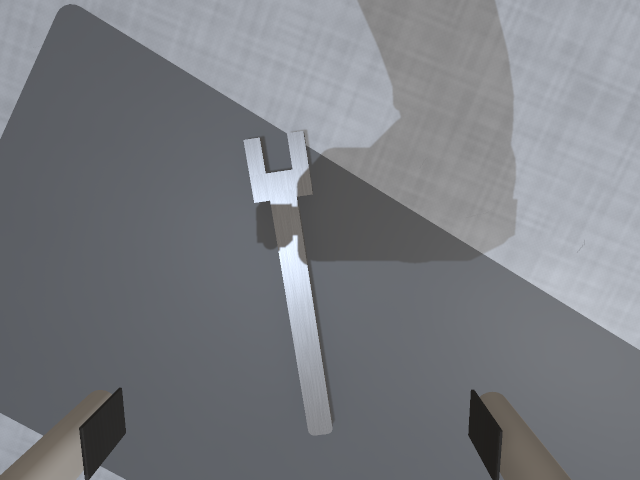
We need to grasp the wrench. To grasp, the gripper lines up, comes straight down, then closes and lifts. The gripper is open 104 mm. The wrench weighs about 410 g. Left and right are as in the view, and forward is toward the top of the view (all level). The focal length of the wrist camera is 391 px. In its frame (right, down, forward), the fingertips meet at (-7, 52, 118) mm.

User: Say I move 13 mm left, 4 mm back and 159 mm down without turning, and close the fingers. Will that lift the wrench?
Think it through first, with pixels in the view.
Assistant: Open fingertips: (222, 283) and (369, 283)
Their height above the table: 14 mm
Way in: clear.
Between the pads: nothing. They close 3 mm short of it.
Answer: No.

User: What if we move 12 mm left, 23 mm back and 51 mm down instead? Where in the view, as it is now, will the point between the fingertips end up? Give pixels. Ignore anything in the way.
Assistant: (278, 390)
